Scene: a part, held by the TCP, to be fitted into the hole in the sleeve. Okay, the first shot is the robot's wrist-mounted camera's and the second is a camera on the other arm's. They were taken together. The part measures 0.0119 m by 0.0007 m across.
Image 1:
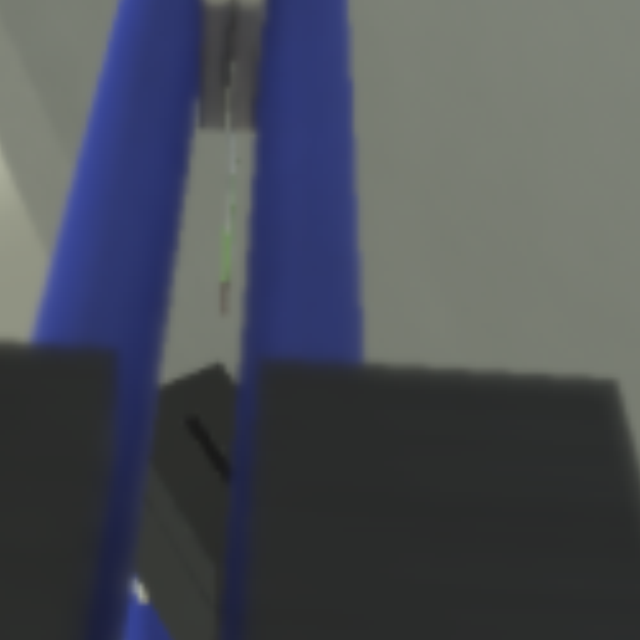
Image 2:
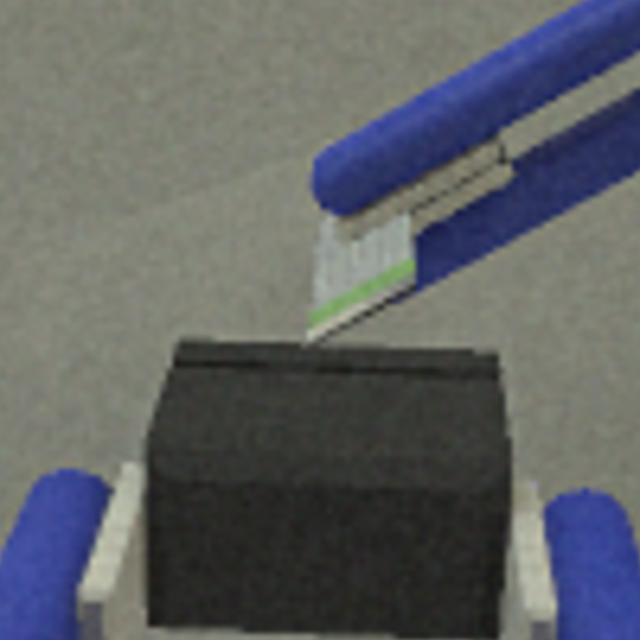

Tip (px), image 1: (226, 274)
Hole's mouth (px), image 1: (217, 457)
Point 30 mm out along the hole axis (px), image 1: (220, 245)
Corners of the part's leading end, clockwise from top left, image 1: (226, 237), (233, 237), (226, 314), (219, 314)
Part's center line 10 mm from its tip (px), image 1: (230, 193)
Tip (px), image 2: (362, 316)
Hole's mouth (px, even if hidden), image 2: (335, 425)
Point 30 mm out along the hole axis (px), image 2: (346, 307)
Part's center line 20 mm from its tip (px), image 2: (362, 261)
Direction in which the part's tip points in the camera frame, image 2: [-0.02, 0.37, -0.93]
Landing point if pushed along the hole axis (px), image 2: (355, 425)
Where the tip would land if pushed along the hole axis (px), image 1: (223, 467)
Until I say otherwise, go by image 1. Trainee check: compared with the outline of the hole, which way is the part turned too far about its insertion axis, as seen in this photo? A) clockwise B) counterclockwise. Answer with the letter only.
A
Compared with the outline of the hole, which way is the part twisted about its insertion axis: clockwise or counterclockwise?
It's twisted clockwise.
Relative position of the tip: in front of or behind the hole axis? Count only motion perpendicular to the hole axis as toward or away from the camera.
In front
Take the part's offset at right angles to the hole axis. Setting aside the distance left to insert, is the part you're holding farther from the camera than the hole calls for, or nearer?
Nearer
